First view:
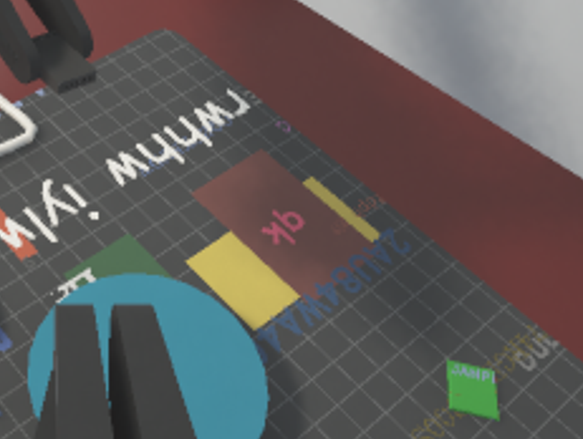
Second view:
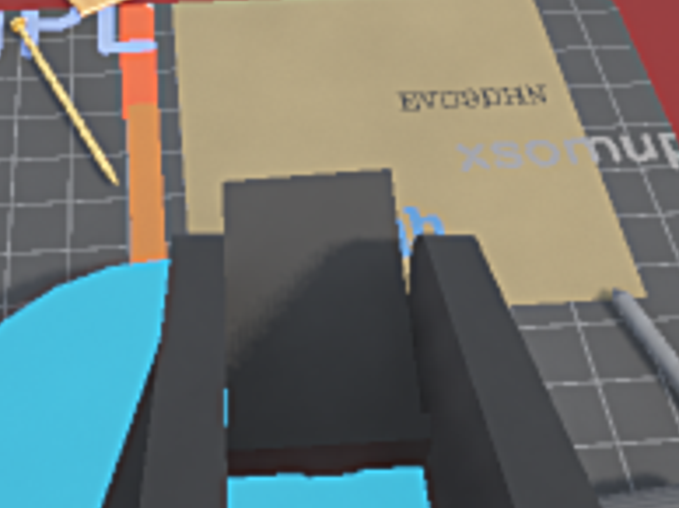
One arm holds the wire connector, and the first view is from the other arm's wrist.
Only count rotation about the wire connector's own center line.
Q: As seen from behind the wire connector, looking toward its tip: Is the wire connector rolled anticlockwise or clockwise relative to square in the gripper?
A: anticlockwise

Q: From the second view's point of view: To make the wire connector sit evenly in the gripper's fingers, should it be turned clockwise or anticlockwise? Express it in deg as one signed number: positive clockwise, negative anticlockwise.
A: 7
